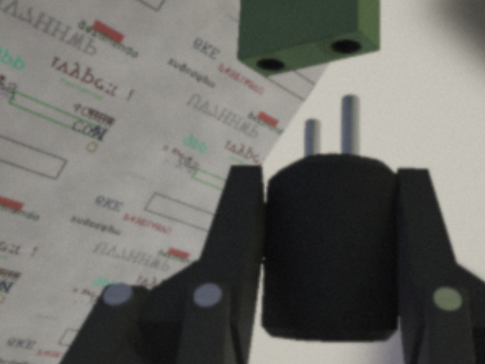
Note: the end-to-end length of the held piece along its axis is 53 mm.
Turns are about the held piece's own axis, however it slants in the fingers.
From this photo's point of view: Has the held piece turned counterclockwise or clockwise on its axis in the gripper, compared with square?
clockwise
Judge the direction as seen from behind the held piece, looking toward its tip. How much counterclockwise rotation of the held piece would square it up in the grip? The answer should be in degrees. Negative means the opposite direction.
28
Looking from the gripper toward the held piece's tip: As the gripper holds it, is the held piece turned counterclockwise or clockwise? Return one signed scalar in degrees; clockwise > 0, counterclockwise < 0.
28
